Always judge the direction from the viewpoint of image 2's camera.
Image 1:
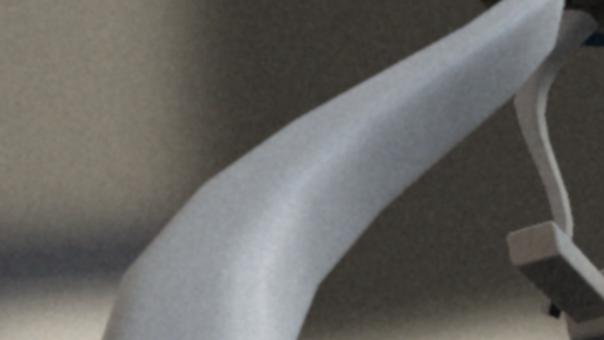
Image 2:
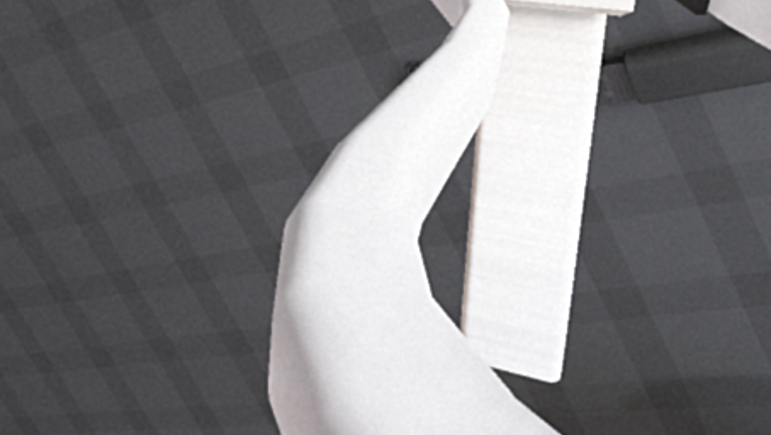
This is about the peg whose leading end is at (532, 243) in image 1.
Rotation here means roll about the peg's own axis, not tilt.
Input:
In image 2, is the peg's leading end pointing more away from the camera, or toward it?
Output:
Away

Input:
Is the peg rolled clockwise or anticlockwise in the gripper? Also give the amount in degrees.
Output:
28 deg clockwise

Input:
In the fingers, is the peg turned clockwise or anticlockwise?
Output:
Clockwise

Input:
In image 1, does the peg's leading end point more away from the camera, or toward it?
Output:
Toward
